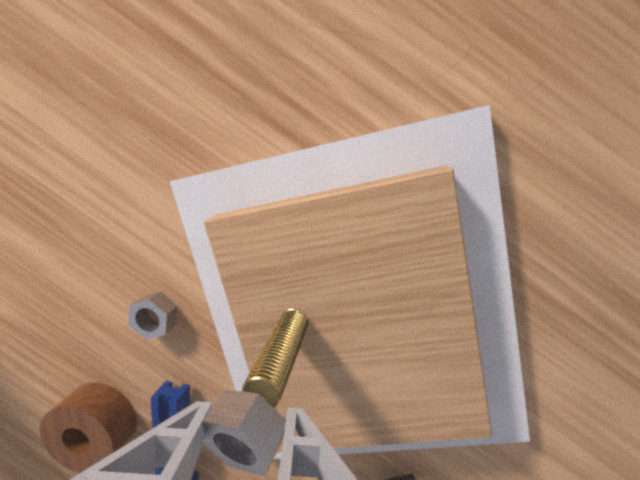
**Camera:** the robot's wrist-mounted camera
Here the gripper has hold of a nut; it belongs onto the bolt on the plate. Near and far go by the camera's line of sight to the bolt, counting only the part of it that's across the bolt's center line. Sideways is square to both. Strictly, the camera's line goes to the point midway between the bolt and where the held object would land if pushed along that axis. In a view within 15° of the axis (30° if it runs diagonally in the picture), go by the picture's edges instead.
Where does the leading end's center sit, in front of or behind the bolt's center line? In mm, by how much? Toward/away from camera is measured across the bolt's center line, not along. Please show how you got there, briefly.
Leading end at (254, 414), bolt at (260, 395)
Gap along the axis ≈ 5.5 mm
Pushed straight on, it lands at (260, 401)
Its miss has a component of 5.4 px away from the viewer
Scale that way ≈ 2.84 px/mm
Offset = 5.4 / 2.84 = 1.9 mm
Answer: Behind, 1.9 mm
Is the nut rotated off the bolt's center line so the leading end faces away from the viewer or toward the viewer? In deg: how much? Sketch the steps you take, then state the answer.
If it were straight, the nut would be seen about 44° from end-on
It's seen about 64° from end-on
Its back end leans 64 - 44 = 20° away from the viewer, so its leading end points toward the viewer
Answer: Toward, 20 degrees
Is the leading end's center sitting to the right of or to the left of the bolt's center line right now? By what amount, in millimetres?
Right, 0.8 mm
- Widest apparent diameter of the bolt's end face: 40 px
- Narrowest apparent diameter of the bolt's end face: 33 px
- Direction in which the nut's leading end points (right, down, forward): [0.36, -0.50, 0.79]
